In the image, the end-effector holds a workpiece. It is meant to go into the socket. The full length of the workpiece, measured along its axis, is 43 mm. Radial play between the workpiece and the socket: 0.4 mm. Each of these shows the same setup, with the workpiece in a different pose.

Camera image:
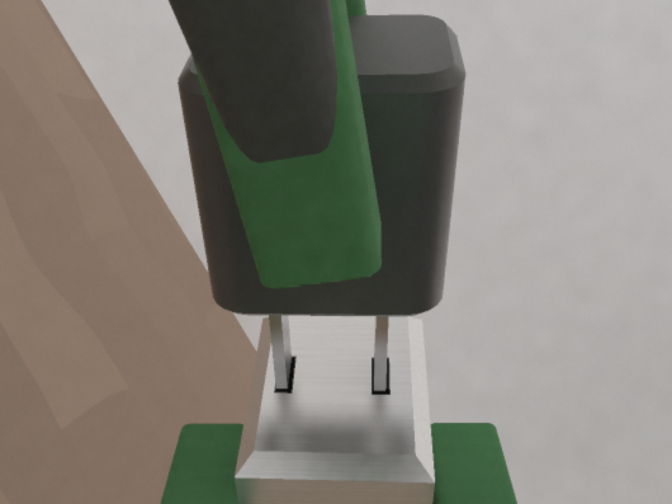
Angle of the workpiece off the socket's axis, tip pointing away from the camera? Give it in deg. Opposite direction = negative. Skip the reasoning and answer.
0
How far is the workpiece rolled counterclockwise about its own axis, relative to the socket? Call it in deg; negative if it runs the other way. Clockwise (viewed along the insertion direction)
0
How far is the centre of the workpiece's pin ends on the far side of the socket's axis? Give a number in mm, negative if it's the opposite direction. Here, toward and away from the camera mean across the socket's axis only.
0
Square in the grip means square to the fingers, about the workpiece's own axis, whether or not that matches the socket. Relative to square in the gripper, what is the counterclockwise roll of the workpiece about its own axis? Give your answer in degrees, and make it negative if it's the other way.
0
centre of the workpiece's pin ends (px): (331, 374)

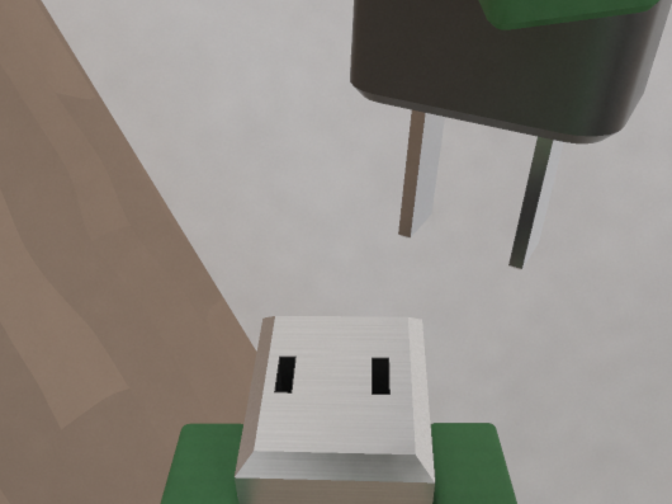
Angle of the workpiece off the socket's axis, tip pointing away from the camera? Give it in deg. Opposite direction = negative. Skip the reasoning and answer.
-3
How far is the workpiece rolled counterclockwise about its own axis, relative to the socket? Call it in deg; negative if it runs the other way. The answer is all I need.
-25
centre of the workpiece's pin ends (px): (467, 241)

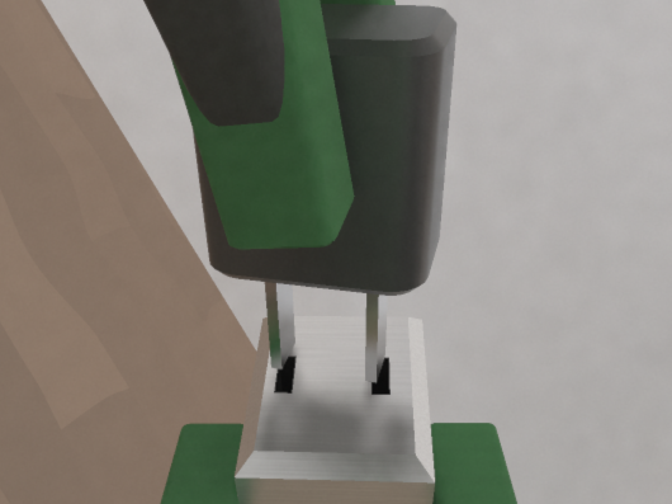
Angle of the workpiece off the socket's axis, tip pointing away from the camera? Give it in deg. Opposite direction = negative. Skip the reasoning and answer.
-6
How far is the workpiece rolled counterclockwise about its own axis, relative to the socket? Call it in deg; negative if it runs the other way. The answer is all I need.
-12
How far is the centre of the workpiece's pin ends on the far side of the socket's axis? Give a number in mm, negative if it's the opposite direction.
2
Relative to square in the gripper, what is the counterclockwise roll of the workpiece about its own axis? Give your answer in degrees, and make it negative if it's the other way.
0
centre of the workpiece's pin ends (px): (328, 363)

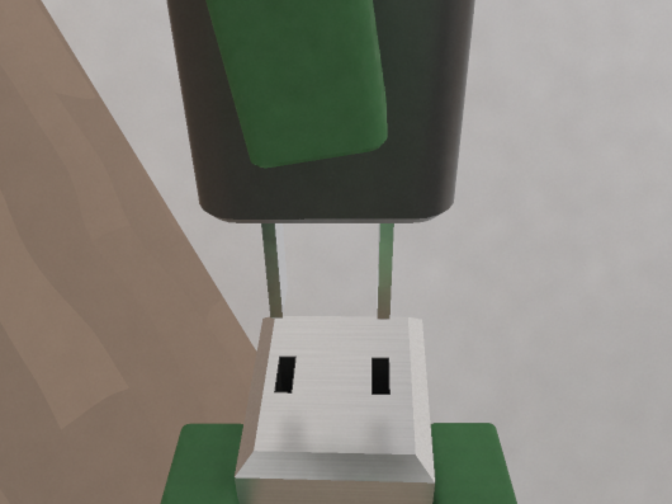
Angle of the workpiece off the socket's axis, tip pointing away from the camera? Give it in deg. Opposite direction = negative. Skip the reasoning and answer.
0
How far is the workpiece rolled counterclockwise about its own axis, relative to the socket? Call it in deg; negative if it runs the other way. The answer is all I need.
0
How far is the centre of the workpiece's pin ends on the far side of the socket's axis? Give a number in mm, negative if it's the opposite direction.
0
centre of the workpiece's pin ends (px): (331, 304)

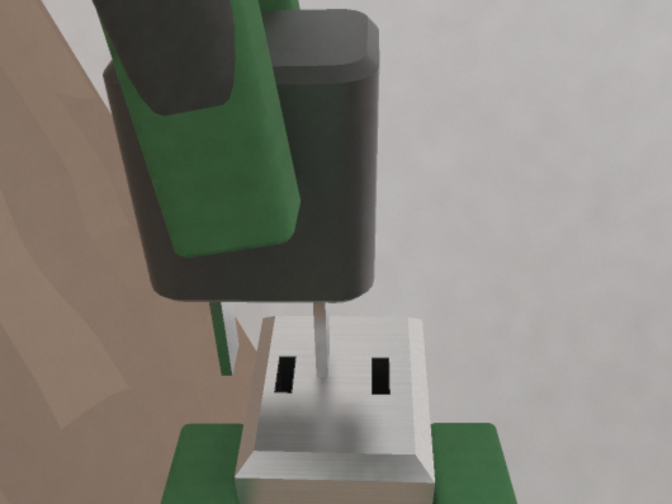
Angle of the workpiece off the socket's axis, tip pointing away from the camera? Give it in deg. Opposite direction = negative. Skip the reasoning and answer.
0
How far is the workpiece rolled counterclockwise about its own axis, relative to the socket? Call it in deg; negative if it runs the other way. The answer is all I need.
0
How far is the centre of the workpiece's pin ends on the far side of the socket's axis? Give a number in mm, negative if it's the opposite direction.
3
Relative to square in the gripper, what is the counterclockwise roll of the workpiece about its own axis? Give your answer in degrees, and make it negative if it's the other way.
0
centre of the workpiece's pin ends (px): (276, 362)

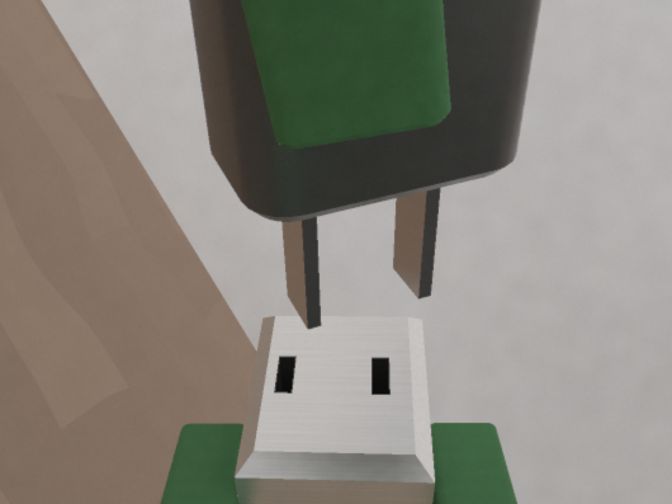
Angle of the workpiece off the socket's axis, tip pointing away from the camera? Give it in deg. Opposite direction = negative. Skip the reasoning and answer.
0
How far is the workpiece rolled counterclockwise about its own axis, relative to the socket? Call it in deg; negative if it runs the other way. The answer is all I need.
25
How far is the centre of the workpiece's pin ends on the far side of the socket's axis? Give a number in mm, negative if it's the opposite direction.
-7
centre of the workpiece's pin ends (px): (358, 298)

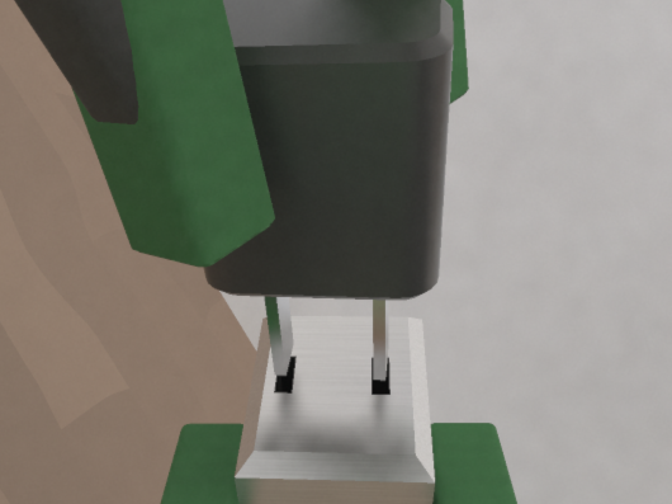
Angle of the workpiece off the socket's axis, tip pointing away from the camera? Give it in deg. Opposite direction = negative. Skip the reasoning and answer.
-1
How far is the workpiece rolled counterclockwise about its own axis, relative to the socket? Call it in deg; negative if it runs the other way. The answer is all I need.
-4
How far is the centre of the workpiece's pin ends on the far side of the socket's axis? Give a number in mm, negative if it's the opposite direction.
0
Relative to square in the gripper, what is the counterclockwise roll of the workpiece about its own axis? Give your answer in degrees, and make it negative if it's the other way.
31
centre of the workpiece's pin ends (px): (332, 363)

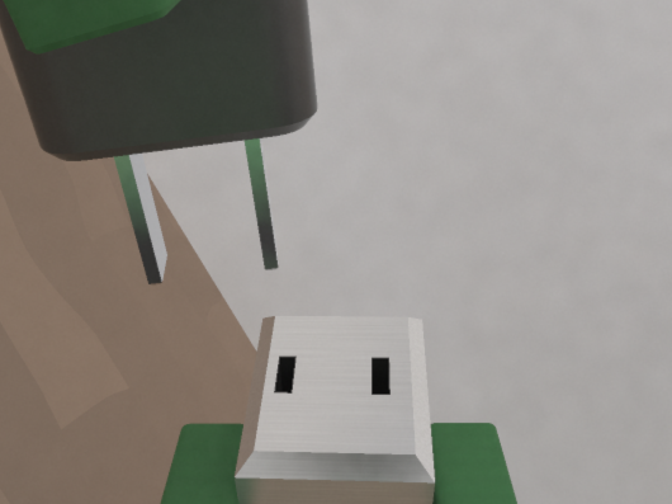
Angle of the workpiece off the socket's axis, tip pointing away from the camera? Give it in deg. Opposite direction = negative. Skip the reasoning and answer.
-6
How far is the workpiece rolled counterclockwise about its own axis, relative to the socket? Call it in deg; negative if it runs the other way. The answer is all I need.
8
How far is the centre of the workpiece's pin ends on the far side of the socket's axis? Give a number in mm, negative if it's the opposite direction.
-2
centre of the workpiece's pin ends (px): (215, 265)
